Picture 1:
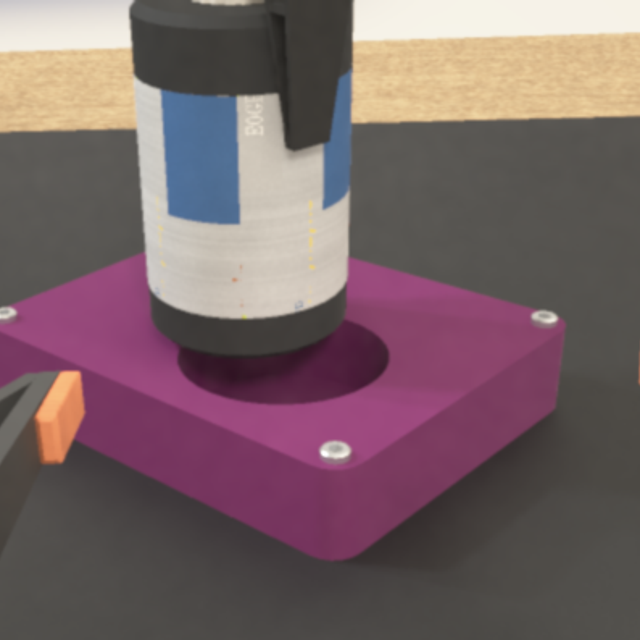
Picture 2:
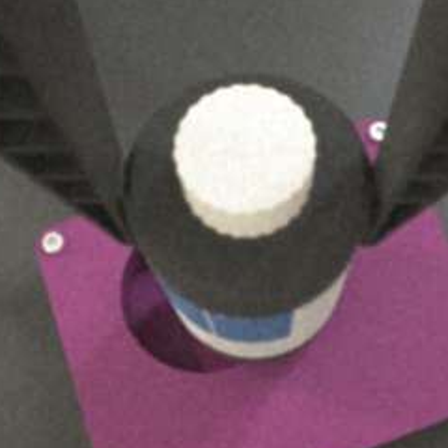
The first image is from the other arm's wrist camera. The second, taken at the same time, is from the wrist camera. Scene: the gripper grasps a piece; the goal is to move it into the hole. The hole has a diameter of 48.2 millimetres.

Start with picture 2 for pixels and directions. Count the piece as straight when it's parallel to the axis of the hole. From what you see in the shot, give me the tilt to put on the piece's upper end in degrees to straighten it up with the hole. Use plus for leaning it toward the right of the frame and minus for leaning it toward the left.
1.7°
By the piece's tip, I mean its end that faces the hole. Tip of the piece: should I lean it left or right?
Left.
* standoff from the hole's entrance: 3.9 mm
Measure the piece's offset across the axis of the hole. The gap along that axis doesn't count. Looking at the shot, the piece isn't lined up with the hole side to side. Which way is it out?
Right
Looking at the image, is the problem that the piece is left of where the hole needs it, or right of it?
It's right of it.
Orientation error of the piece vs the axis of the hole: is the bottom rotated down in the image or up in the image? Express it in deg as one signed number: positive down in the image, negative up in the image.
1.0
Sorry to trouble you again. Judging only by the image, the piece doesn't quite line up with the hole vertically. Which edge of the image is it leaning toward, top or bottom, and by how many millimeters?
Top, 0.9 mm
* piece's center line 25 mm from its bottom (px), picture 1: (245, 216)
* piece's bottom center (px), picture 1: (248, 316)
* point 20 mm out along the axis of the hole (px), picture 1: (282, 271)
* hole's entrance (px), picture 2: (203, 288)
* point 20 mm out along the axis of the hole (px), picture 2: (199, 270)
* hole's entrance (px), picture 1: (282, 354)
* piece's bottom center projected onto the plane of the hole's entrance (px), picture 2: (255, 285)
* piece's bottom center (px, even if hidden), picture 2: (255, 282)
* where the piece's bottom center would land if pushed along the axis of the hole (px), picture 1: (248, 331)
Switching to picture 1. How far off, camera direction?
12.5 mm too far from the camera.
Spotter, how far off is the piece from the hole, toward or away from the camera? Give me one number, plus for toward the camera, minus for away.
-12.5 mm
